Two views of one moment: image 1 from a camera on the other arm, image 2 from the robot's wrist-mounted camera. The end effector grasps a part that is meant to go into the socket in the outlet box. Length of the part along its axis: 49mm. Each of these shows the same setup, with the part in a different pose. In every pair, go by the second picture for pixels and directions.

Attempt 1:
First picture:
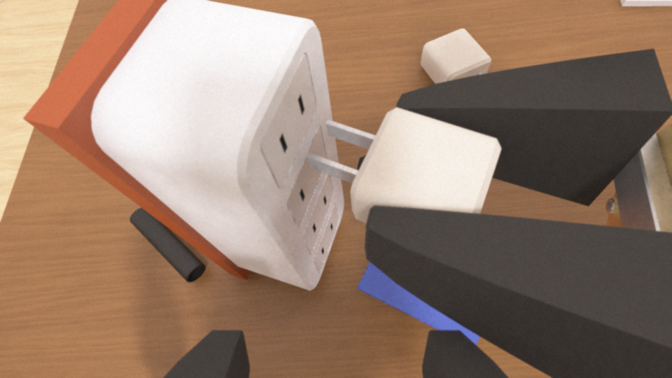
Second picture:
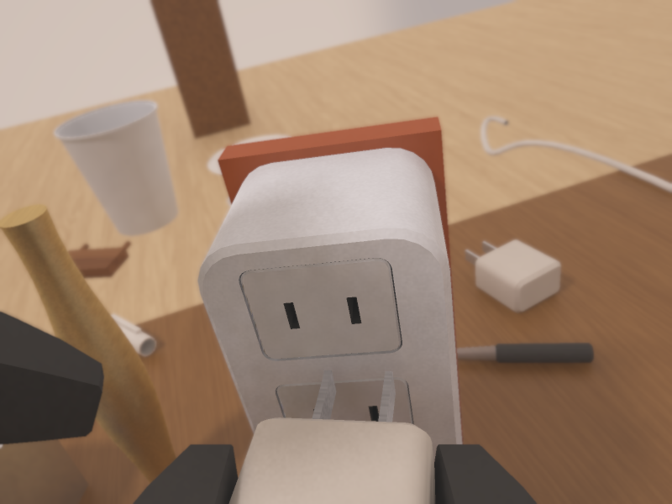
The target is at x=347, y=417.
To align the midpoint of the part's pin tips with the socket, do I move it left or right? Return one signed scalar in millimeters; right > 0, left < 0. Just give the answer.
-2.3
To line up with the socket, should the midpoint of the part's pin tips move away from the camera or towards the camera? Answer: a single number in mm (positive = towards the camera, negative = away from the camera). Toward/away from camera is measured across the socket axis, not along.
-15.7
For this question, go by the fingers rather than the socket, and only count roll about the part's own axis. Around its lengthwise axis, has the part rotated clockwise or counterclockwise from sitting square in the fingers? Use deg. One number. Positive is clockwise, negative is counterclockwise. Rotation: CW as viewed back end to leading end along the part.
-9
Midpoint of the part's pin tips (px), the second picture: x=360, y=380

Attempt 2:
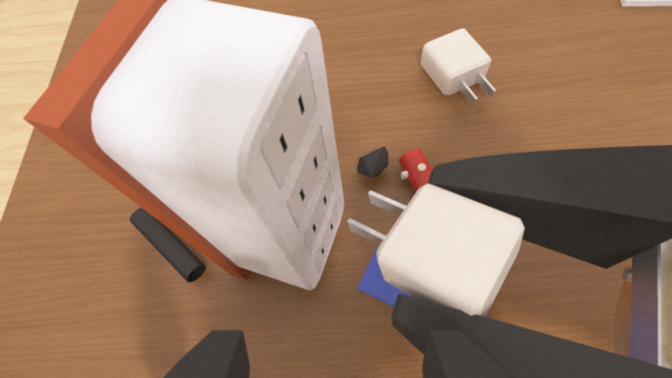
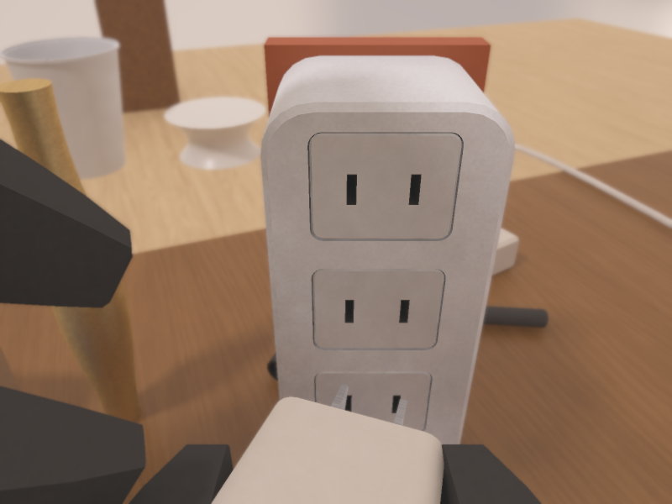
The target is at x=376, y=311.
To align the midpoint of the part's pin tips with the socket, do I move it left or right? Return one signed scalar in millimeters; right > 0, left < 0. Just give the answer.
+2.8
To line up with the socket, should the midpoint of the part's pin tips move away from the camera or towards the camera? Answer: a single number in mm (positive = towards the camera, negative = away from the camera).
+10.4
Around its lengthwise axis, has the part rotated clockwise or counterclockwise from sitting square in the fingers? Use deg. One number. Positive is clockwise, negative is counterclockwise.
+7
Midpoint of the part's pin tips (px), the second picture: x=372, y=403

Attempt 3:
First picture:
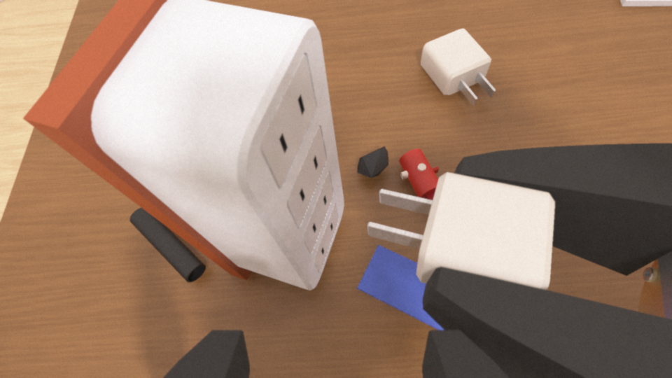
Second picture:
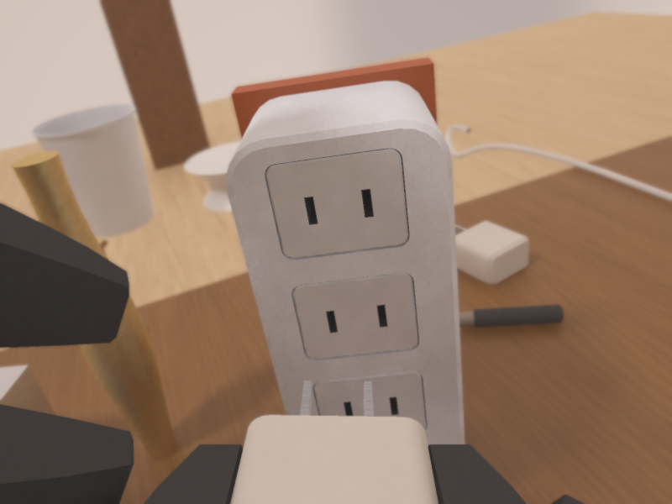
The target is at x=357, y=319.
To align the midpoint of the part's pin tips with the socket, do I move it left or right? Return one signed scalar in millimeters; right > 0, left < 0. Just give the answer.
+4.8
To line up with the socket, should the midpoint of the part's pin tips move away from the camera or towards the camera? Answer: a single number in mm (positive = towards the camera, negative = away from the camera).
+1.2
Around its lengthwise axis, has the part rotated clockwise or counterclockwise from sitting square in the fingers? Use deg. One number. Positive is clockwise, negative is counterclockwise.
0
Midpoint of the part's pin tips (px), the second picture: x=337, y=391

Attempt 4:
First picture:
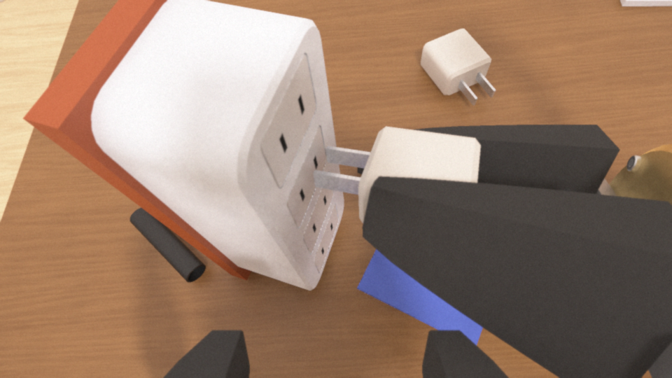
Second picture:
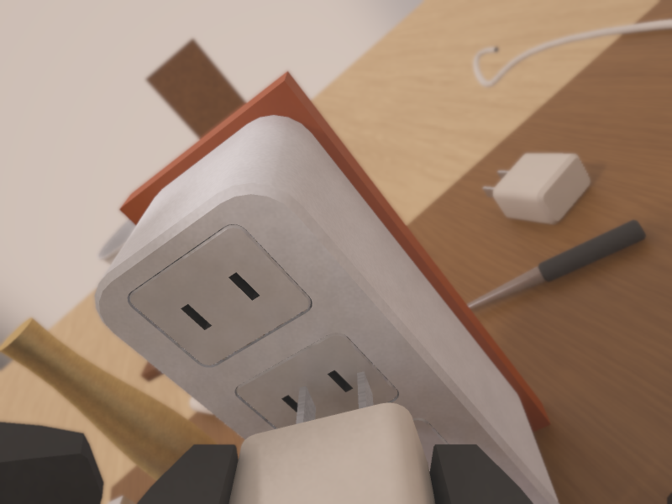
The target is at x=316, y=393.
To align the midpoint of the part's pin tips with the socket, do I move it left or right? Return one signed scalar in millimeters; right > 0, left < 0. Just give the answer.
-4.1
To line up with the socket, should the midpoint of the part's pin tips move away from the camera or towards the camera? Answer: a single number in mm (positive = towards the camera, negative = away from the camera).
-3.7
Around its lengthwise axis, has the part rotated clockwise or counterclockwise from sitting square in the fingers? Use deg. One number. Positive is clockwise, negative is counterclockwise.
-18
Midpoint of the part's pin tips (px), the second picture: x=336, y=389
